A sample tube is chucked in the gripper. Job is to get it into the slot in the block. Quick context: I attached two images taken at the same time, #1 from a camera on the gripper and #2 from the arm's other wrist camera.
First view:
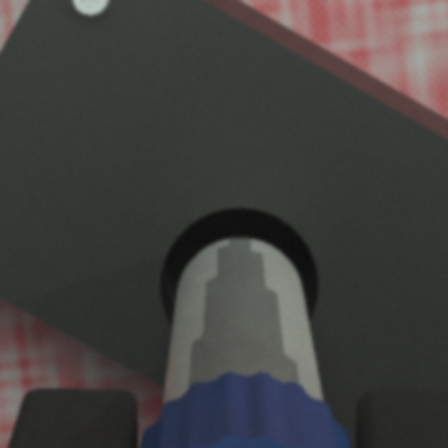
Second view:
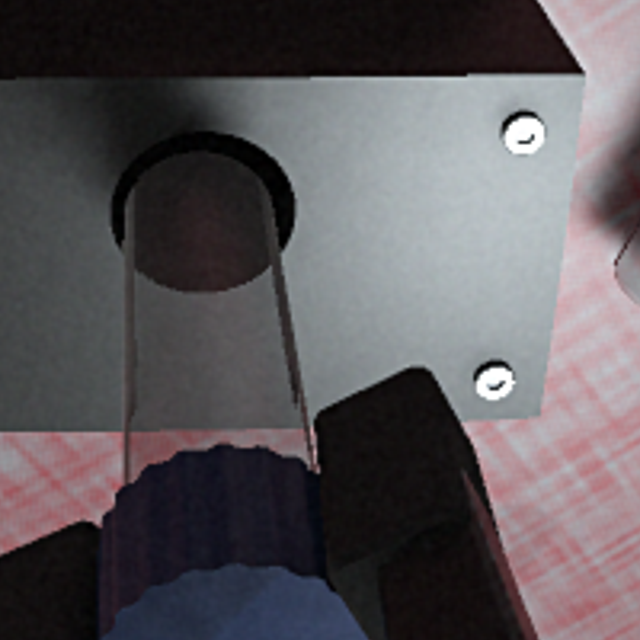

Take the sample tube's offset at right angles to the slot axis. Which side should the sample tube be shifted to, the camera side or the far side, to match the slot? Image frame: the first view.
The camera side, 0.9 mm.
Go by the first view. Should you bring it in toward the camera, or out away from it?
In toward the camera
